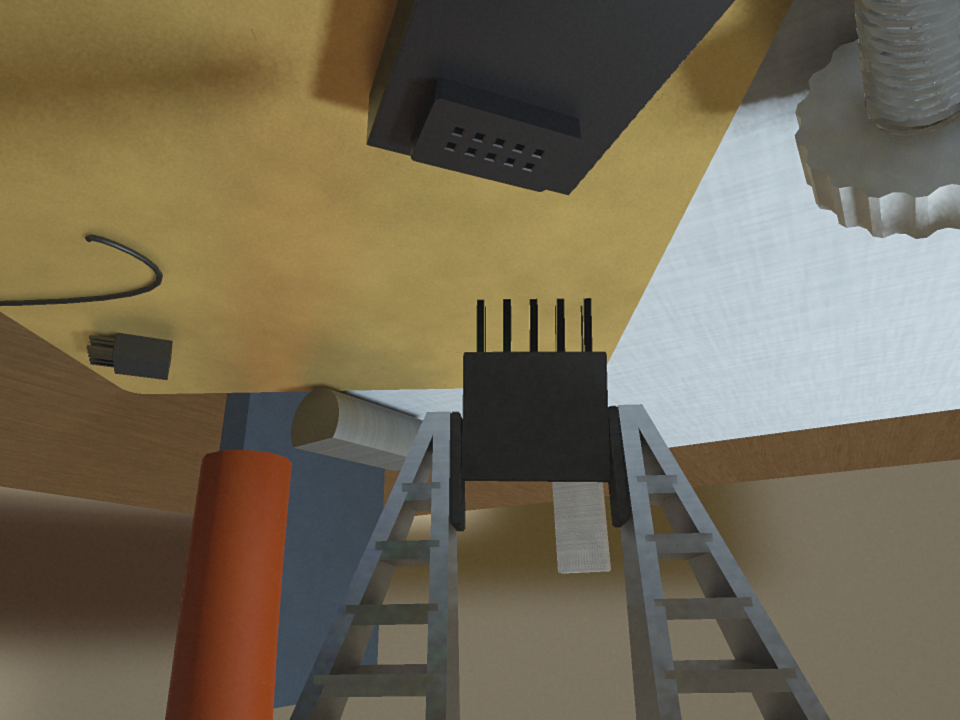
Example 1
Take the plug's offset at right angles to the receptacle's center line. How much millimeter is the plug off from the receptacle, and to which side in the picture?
7 mm to the right

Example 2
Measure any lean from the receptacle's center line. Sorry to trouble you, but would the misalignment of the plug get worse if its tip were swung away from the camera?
No

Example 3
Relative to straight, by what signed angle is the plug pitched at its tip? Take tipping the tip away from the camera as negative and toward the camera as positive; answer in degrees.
+12°

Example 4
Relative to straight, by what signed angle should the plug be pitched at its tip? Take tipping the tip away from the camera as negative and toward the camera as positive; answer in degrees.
-12°

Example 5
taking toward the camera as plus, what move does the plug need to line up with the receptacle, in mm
-7 mm

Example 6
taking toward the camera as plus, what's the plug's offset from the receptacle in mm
+7 mm

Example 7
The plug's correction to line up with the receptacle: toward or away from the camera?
Away

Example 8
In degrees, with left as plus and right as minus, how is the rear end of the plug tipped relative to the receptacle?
+2°

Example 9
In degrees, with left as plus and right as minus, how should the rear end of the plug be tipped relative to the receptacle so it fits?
-2°

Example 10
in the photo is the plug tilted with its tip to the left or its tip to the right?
right
